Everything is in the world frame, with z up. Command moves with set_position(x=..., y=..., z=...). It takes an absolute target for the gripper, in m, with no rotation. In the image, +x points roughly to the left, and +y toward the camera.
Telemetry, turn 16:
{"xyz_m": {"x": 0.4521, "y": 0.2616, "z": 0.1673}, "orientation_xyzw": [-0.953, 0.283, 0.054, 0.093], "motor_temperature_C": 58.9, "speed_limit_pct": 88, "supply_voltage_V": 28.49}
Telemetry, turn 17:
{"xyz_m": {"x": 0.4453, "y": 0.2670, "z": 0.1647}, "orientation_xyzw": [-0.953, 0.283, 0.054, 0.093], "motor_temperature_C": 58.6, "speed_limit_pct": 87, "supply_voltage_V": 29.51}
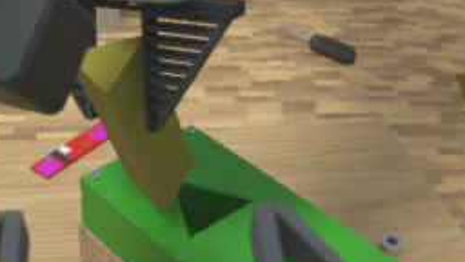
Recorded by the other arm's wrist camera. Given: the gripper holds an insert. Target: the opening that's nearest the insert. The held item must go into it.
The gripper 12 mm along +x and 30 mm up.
set_position(x=0.4573, y=0.2670, z=0.1947)

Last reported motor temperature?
58.6 C
